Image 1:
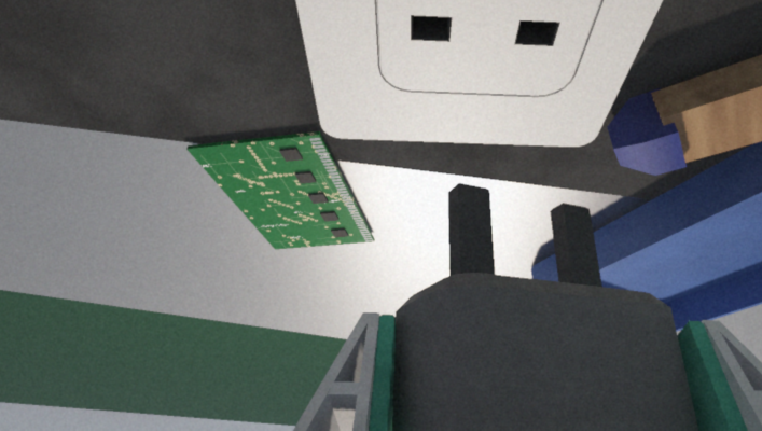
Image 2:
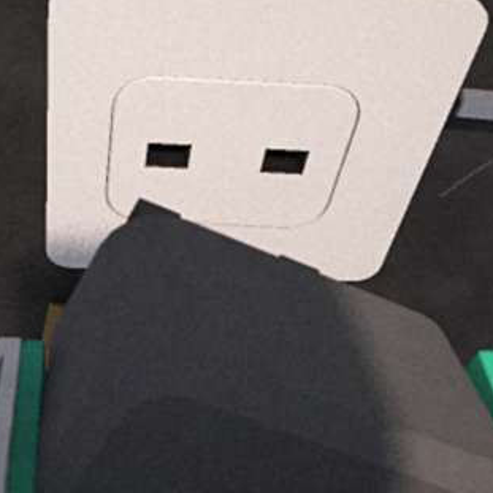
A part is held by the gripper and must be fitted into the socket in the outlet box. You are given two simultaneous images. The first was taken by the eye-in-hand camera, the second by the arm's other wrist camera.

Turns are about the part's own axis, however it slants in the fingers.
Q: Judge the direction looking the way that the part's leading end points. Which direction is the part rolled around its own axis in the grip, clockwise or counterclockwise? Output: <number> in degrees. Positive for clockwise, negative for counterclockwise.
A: +23

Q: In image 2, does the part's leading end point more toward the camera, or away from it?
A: away

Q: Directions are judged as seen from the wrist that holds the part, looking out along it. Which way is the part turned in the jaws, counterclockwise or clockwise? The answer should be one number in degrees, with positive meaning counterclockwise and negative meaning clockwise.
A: -23

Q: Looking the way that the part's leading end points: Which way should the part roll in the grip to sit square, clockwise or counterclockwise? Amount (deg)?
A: counterclockwise, 23°
